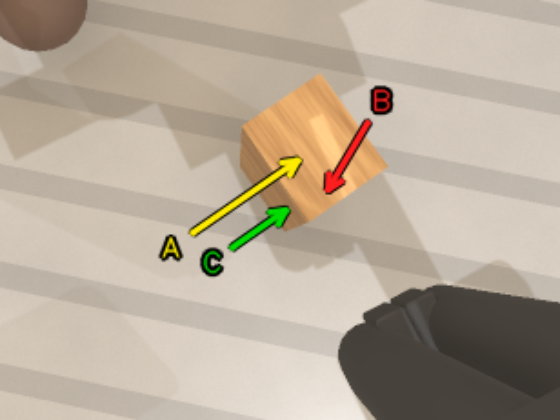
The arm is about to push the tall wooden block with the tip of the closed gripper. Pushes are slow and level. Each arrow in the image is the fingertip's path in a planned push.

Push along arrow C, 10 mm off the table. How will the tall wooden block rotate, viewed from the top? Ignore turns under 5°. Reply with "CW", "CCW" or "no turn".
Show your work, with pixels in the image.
The push goes from (232, 247) to (286, 210).
In the image, it goes mostly right.
The center of mass is at (299, 166). Projected to the push's height, it's at (291, 176).
The push's line passes below the center of mass.
Pushing right, below the center of mass, turns it counterclockwise.
Answer: CCW
